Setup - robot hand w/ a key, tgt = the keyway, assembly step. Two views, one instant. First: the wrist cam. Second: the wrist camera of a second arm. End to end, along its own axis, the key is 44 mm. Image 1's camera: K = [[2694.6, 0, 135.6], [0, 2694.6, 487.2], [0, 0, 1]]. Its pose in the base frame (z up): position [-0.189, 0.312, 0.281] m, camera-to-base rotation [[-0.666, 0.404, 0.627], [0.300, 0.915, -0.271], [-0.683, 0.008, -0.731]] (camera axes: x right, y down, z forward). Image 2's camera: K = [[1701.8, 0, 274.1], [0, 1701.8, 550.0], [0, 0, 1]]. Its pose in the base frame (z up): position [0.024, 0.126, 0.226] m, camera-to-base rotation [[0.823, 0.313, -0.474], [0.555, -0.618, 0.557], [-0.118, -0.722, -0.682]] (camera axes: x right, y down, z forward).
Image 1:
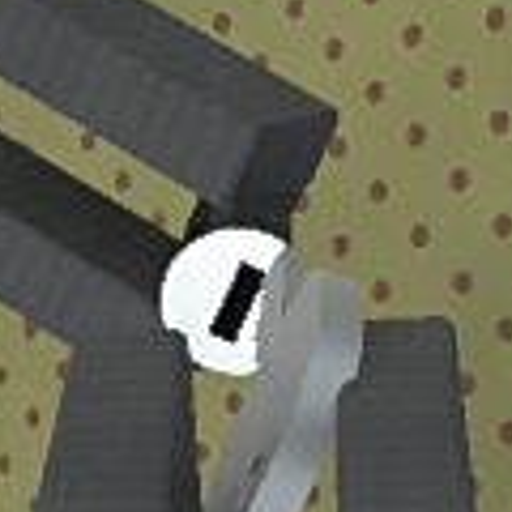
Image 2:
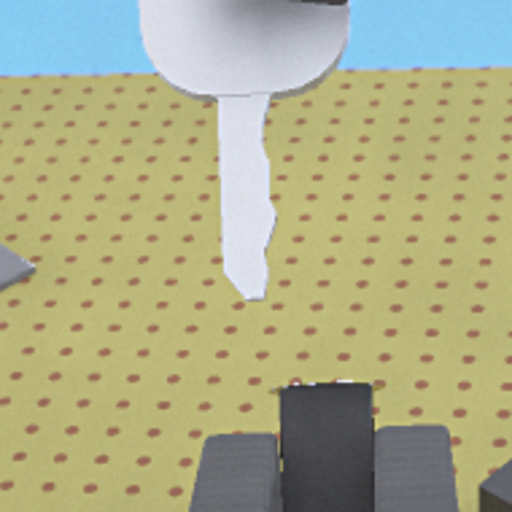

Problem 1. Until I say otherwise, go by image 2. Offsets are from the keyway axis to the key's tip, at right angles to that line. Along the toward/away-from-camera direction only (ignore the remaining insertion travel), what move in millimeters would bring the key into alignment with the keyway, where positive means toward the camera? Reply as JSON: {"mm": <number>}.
{"mm": 1.2}
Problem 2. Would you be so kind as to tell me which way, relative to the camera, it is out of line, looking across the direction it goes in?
Away from the camera
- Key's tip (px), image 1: (280, 272)
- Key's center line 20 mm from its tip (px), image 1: (275, 371)
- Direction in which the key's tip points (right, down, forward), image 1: [0.06, -0.42, 0.90]
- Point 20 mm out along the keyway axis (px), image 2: (319, 203)
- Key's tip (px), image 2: (255, 299)
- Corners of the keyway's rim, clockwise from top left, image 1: (240, 258), (270, 270), (235, 345), (206, 333)
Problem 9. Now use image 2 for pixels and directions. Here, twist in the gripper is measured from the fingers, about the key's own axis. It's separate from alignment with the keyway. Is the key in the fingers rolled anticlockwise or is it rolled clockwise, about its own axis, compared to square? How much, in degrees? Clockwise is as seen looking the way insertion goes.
27° clockwise
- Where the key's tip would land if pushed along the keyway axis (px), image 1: (282, 229)
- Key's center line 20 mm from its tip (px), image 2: (248, 114)
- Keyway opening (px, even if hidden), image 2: (326, 389)
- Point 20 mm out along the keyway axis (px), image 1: (229, 398)
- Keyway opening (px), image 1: (238, 302)
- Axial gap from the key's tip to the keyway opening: 10.1 mm
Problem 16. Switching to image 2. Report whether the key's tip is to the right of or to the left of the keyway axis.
Left
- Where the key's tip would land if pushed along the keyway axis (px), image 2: (258, 393)
